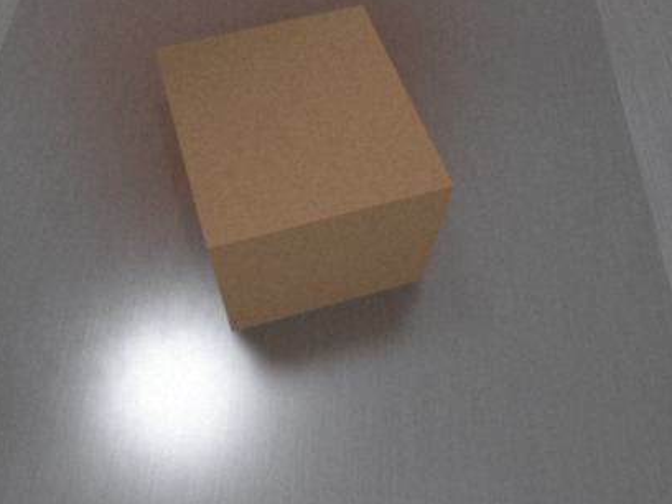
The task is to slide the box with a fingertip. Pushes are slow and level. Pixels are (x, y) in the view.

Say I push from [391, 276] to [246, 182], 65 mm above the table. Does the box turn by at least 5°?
Yes.
